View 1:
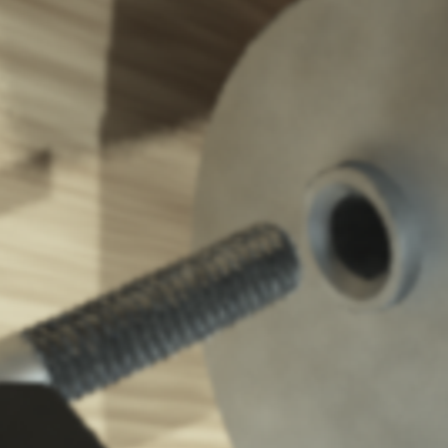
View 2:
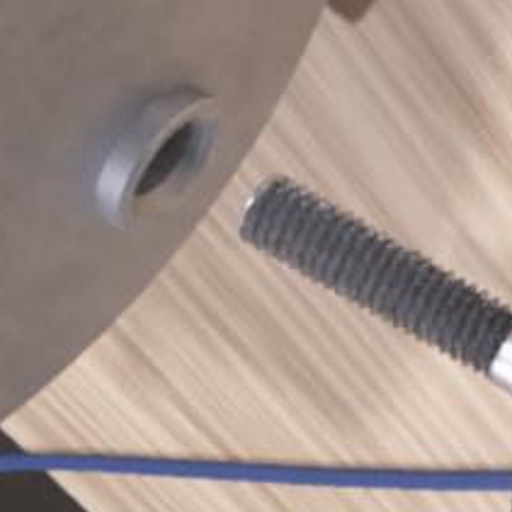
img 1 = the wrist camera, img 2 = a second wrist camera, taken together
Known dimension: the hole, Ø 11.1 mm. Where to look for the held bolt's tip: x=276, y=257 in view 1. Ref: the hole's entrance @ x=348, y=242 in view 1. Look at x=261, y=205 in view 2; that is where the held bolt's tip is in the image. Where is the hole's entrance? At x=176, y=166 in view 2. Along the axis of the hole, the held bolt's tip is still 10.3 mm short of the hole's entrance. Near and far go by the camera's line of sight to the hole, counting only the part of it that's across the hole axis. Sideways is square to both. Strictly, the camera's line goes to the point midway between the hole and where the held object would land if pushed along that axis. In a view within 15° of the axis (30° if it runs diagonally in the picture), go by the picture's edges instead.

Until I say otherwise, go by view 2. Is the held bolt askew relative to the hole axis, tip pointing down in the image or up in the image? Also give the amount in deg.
down, 2°
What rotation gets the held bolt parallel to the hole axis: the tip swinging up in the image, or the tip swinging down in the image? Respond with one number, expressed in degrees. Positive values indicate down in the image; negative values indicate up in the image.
-2
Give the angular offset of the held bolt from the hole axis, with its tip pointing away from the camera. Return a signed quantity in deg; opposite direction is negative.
4
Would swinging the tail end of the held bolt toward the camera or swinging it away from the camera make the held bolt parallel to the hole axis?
away
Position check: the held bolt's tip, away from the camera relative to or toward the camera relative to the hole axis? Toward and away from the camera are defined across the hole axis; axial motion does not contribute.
away
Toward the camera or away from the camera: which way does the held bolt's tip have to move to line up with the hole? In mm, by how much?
toward, 1.6 mm
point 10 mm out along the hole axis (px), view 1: x=289, y=266
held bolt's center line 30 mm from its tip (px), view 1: x=67, y=357
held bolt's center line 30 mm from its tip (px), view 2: x=474, y=327
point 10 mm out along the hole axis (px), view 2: x=248, y=212
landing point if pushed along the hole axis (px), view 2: x=187, y=159
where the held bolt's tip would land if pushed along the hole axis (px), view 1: x=337, y=233
